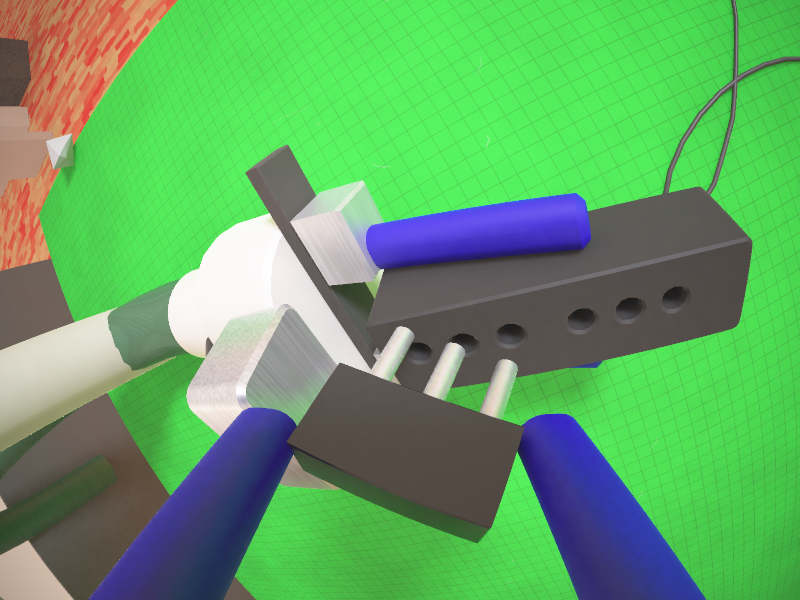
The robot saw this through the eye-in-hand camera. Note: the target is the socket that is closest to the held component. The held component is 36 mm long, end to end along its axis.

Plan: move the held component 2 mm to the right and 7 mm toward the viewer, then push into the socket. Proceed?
Not yet. That move goes the wrong way. Swing the held component's back end 15.8 degrees to the right and 3.9 degrees toward the viewer, pivoting on its leading end. Turn it 23.2 degrees anticlockwise, as seen from its back end. Shift the held component 2 mm to the right and 7 mm away from the viewer. Then guide it straight in.
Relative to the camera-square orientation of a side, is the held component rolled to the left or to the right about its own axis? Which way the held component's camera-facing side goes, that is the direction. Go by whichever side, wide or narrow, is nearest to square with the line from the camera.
Left
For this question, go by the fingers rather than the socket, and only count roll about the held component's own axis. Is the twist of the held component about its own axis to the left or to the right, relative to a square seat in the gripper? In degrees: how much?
1.1 degrees left
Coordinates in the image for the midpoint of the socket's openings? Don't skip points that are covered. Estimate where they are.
[463, 345]
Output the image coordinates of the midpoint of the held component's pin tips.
[455, 350]
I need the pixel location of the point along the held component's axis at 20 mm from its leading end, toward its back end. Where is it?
[420, 425]
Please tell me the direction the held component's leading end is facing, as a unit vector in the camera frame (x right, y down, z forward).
[0.41, -0.65, 0.64]
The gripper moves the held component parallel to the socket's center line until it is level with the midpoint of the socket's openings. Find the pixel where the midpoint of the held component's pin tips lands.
[457, 323]
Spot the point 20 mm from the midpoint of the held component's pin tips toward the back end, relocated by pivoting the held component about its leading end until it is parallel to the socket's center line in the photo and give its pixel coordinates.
[448, 427]
